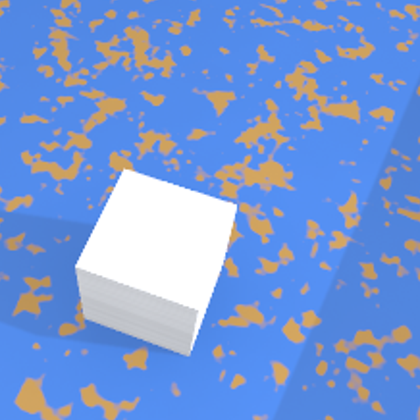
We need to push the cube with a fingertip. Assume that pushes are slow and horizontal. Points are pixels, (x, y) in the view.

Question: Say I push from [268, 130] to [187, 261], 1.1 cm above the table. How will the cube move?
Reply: It slides, and turns clockwise by about 35° (seen from above).
